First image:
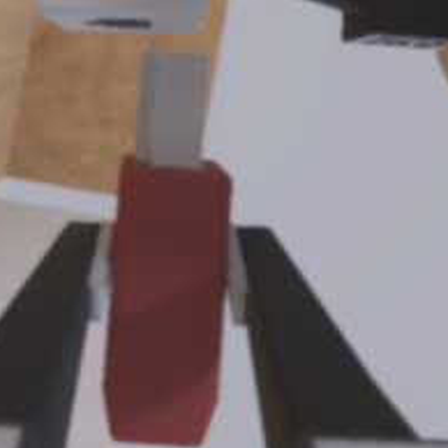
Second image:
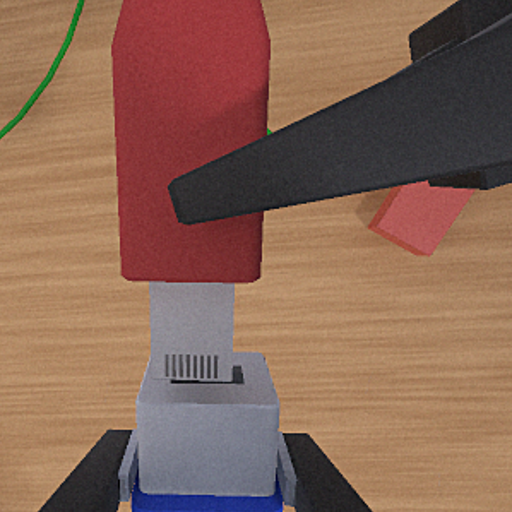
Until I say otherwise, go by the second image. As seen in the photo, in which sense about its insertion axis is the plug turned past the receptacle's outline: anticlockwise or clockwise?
clockwise
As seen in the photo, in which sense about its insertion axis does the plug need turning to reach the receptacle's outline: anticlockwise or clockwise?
anticlockwise
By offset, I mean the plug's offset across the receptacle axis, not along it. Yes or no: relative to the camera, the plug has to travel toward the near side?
No
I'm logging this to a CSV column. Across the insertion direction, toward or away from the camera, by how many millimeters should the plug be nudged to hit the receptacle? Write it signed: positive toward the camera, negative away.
-7.8
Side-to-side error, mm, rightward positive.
-2.2 mm
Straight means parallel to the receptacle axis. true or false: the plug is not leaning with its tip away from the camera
true
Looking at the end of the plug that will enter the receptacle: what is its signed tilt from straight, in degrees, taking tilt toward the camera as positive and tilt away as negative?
2°
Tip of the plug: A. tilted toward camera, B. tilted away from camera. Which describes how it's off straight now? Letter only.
A
